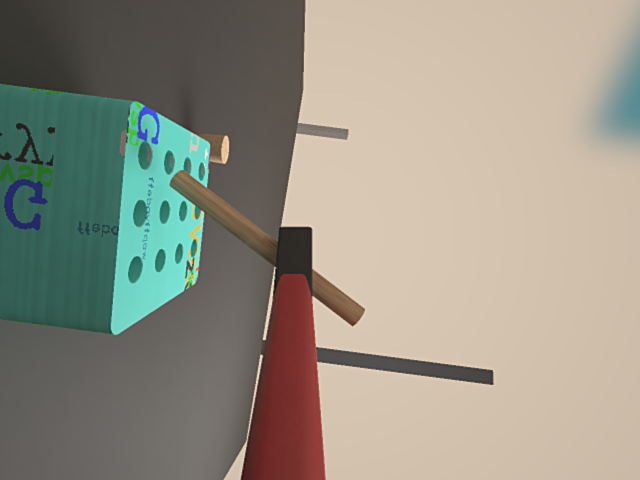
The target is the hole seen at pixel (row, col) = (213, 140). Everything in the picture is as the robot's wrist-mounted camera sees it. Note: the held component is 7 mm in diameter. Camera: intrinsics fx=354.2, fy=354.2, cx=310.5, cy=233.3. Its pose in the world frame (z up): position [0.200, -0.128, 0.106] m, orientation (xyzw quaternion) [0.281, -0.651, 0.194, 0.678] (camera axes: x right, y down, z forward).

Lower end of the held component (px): [177, 178]
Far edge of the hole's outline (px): [147, 213]
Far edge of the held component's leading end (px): [181, 179]
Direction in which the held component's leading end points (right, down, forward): [-0.79, -0.61, 0.02]
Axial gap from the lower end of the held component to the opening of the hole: 6.9 mm
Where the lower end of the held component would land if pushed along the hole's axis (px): [156, 175]
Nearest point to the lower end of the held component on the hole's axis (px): [162, 216]
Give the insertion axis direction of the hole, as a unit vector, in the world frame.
[0.00, 0.00, -1.00]
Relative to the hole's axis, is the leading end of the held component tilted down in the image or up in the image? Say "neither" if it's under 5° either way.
Up
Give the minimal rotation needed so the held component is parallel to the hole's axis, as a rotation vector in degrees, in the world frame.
[24, 18, 0]
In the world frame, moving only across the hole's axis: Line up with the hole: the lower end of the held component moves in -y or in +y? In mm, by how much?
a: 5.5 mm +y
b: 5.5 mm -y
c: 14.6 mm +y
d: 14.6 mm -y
c
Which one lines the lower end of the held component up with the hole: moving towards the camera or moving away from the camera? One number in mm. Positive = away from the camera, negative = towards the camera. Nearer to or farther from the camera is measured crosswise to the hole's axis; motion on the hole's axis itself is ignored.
-8.0
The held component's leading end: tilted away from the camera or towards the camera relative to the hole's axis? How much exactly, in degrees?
Away, 3°
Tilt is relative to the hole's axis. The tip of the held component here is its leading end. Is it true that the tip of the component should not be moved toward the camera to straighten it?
No
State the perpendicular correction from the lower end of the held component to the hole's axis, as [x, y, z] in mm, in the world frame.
[-2.4, 14.6, 0.0]
